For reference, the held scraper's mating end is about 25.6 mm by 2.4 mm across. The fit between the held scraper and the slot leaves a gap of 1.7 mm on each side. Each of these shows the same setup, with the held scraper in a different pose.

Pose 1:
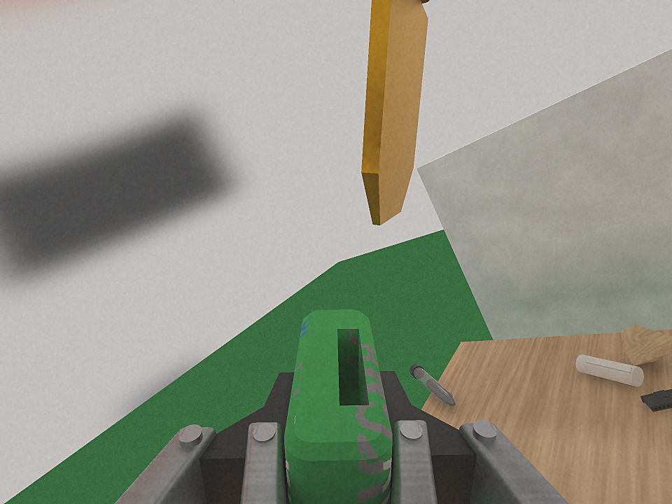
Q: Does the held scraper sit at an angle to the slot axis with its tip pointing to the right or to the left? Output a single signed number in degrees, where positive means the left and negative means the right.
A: 3

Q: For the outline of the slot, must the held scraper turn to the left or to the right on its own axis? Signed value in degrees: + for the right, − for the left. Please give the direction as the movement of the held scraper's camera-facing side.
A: 23

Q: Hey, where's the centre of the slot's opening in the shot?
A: (350, 360)

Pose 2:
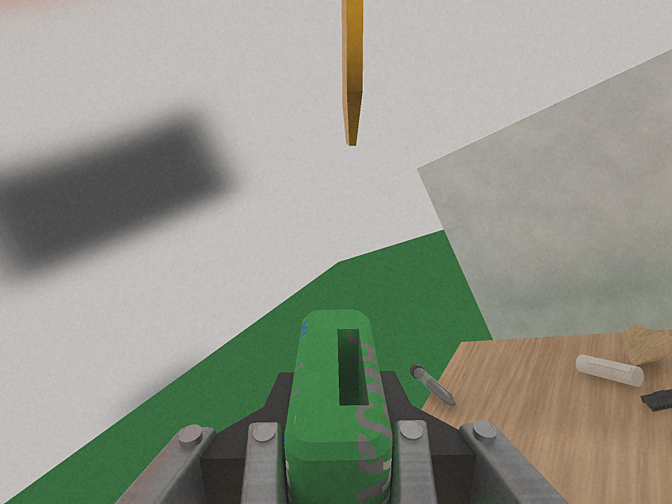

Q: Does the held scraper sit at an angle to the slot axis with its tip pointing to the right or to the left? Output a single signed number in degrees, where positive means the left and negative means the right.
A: 0

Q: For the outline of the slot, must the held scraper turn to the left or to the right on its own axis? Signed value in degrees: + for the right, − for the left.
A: 0

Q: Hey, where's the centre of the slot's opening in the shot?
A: (350, 360)

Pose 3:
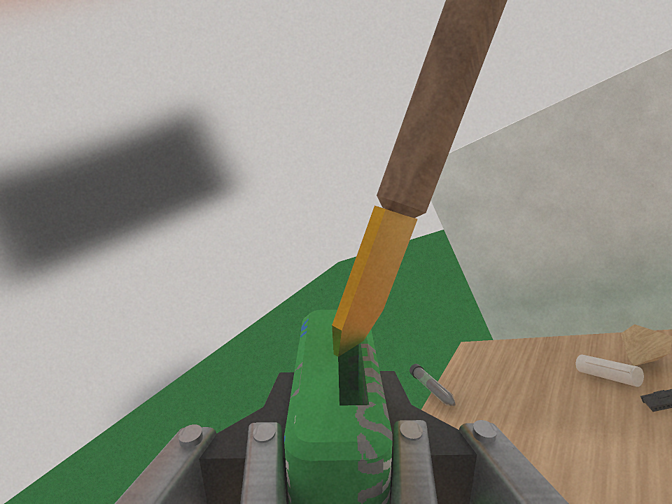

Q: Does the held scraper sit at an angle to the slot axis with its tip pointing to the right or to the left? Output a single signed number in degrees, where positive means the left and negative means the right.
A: 19

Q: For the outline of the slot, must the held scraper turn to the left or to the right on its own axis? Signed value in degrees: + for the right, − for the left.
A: 30

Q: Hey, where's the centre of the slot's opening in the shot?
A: (350, 360)

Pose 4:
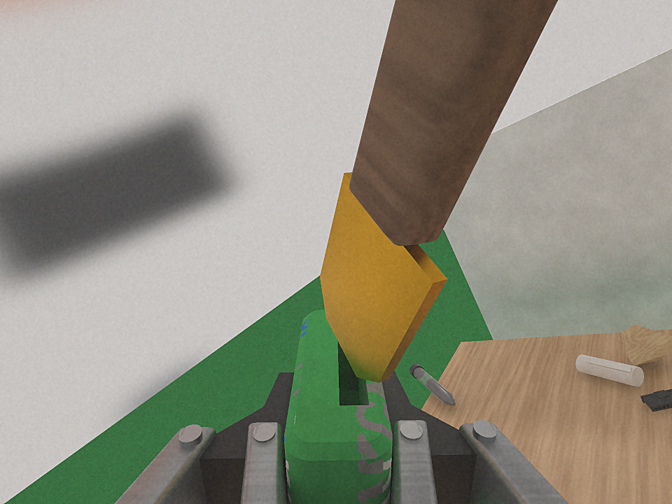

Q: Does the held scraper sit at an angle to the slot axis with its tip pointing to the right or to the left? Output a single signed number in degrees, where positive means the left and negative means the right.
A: 12

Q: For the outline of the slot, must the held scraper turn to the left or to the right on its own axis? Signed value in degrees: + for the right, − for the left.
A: -27

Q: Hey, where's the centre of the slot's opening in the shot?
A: (350, 360)

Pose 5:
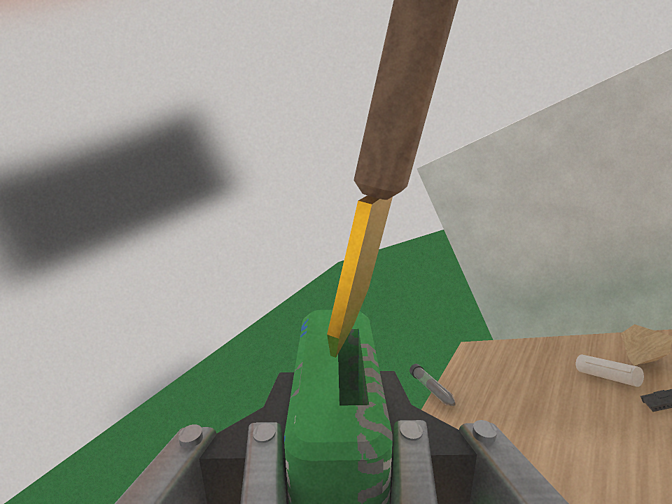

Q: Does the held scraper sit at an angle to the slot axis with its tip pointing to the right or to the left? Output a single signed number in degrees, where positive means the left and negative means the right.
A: 13

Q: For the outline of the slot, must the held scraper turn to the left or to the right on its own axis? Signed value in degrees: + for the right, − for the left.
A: 18

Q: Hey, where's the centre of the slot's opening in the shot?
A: (350, 360)

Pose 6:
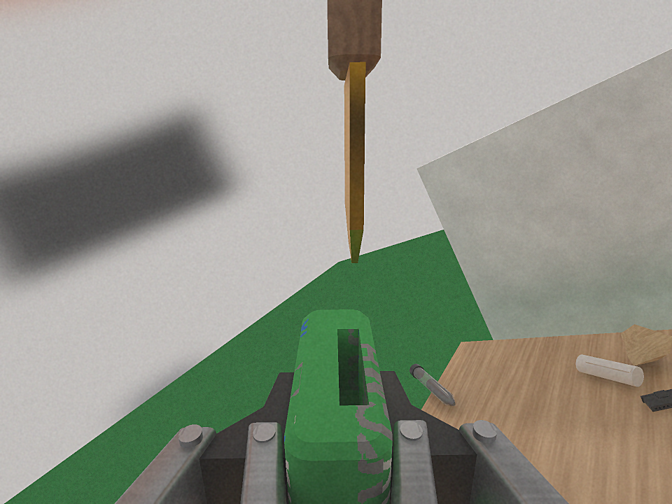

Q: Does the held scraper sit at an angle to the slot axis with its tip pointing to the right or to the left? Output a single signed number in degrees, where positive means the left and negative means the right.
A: 0

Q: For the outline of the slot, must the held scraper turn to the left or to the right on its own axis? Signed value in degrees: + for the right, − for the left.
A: 0

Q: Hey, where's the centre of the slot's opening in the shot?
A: (350, 360)

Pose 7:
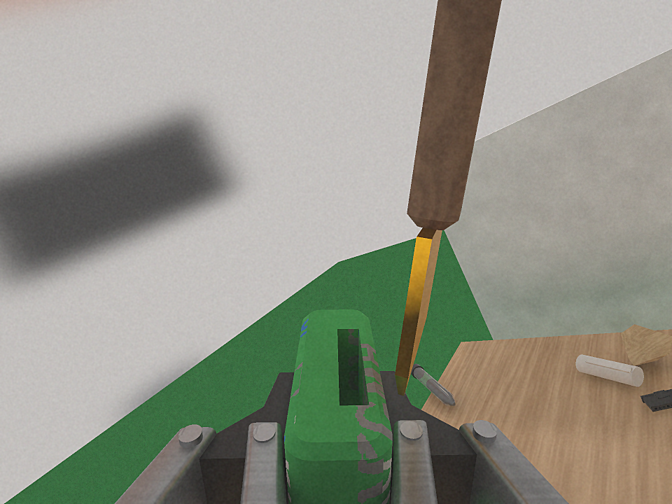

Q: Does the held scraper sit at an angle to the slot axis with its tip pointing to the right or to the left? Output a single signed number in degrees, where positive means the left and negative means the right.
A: 5

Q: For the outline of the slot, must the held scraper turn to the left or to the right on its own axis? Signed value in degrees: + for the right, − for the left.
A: 21

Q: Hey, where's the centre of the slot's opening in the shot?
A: (350, 360)

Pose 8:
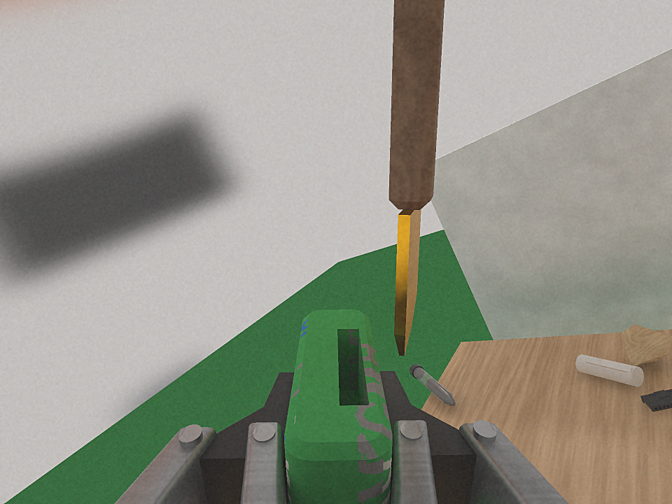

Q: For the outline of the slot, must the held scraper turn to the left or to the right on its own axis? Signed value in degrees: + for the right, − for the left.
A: 18

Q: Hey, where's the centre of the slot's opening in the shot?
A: (350, 360)
